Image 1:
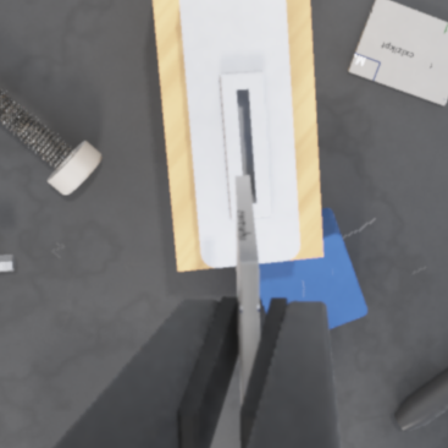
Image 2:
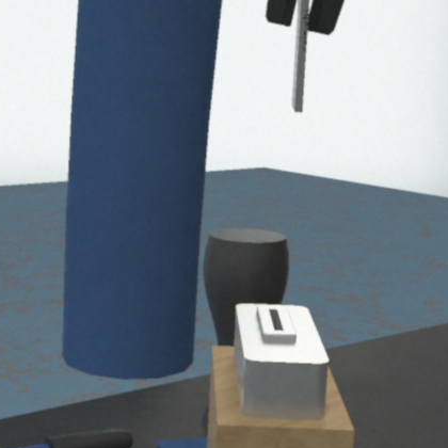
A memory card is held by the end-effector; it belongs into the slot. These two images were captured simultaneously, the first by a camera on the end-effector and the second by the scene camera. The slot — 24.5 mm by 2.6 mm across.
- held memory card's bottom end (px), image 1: (243, 253)
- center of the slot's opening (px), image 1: (246, 147)
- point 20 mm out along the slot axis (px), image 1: (249, 176)
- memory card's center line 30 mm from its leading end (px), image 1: (250, 353)
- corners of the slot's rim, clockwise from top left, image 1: (236, 89), (249, 88), (257, 203), (244, 204)
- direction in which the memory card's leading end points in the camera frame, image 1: [-0.18, -0.22, 0.96]
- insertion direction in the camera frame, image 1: [-0.18, -0.22, 0.96]
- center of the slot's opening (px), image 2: (275, 319)
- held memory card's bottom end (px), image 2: (296, 109)
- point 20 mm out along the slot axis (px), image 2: (280, 247)
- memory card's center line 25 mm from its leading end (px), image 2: (302, 11)
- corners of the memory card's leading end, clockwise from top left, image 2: (291, 106), (299, 106), (302, 112), (294, 112)
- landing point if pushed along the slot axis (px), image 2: (283, 319)
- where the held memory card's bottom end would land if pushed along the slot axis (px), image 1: (236, 148)
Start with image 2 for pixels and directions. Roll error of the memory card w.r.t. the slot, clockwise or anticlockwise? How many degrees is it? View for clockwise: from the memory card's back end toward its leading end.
clockwise, 3°
